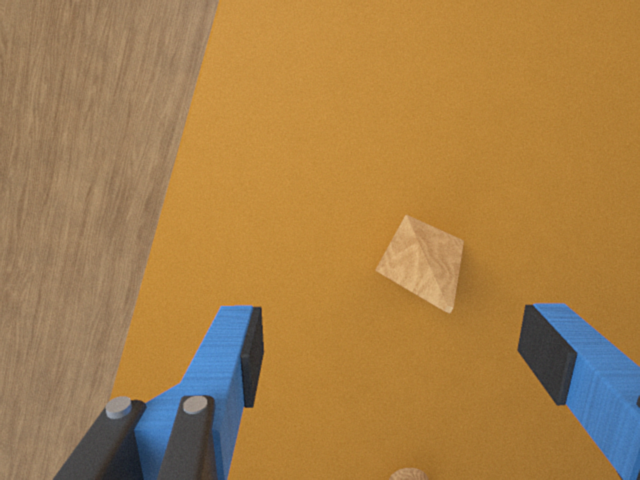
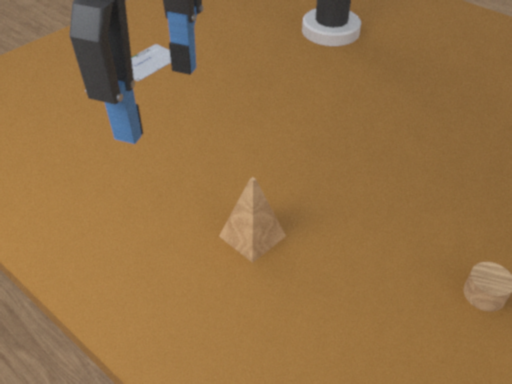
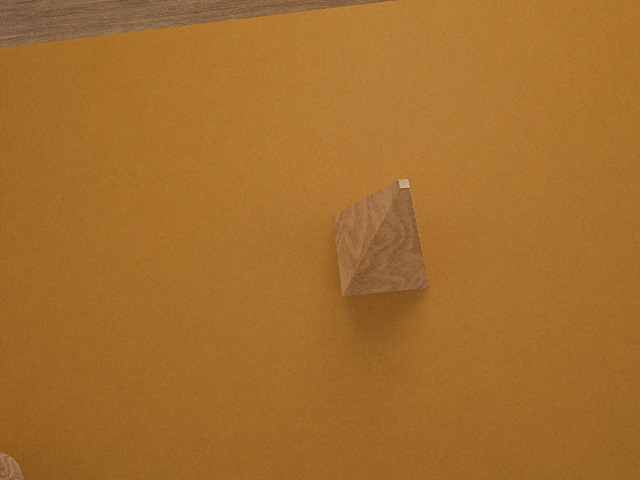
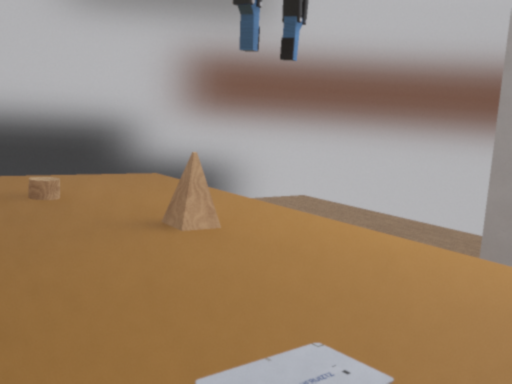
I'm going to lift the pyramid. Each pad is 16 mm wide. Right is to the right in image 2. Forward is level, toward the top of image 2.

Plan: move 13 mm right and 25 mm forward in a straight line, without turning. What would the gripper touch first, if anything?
Nothing
